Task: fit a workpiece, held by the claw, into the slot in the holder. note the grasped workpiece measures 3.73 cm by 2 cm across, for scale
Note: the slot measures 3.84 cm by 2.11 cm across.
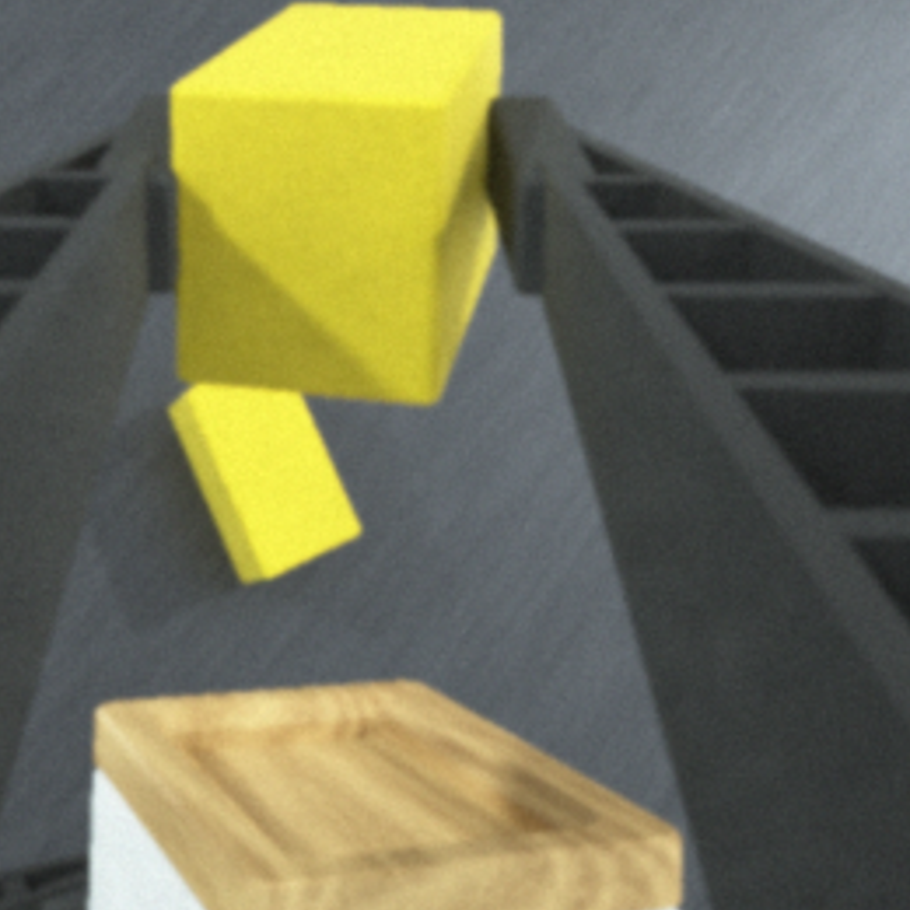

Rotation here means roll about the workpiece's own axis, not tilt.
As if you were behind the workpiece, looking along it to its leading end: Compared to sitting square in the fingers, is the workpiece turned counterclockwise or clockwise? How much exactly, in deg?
12° clockwise
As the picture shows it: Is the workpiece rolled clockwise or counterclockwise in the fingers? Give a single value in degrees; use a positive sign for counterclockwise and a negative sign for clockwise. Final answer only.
-12
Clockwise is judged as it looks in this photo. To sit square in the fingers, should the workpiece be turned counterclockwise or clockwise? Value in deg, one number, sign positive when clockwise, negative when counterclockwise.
-12
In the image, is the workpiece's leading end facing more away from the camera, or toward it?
away
